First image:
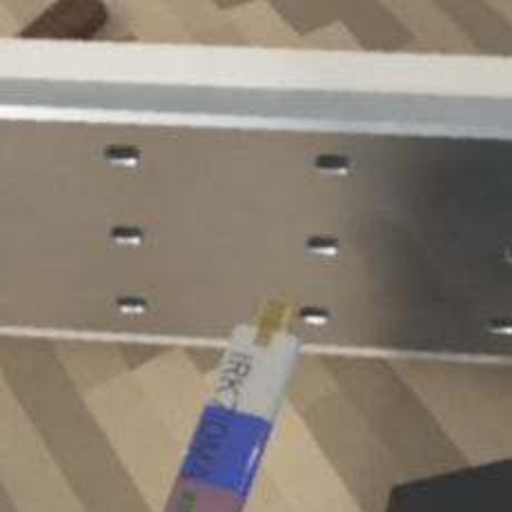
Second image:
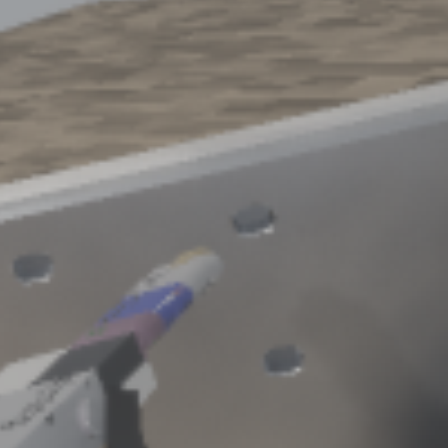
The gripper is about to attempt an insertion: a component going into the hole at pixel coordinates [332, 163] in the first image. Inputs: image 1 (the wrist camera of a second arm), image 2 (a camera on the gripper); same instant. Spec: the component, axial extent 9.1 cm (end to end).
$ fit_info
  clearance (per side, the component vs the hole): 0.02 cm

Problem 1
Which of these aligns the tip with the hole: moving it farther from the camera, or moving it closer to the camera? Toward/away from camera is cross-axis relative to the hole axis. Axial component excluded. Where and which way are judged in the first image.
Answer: Farther
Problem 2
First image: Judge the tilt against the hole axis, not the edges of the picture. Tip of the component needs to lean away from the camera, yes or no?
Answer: No
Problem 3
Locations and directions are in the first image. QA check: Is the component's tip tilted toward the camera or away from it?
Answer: The tip is tilted 4.8° away from the camera.
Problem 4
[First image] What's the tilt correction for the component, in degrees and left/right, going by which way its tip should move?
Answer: 16.1° left
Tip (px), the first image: [280, 303]
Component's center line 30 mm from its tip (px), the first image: [216, 474]
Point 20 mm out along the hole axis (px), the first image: [334, 267]
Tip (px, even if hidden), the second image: [199, 260]
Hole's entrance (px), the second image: [252, 220]
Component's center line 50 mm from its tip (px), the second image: [76, 379]
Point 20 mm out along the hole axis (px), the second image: [261, 255]
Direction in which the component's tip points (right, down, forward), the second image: [0.45, -0.29, 0.85]
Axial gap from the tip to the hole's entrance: 29 mm
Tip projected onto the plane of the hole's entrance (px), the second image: [193, 209]
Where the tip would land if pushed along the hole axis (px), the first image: [282, 147]
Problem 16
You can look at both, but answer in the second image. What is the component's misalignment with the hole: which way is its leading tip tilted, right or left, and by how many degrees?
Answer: Right, 16.8 degrees
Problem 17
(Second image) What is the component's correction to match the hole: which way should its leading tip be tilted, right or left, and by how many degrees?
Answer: Left, 16.8 degrees
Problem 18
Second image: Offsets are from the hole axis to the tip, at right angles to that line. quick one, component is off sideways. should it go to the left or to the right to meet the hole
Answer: to the right
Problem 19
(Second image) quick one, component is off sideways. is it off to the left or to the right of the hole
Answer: to the left
